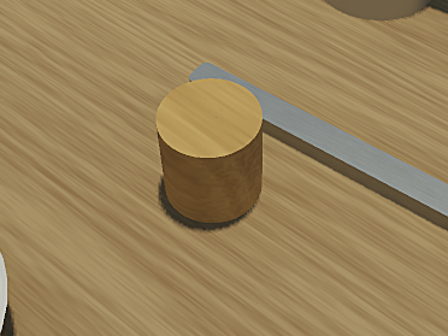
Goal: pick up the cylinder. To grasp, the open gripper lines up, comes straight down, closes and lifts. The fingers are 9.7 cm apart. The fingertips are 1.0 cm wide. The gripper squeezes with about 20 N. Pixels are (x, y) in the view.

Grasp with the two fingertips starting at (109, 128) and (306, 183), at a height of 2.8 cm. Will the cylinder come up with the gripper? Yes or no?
Yes
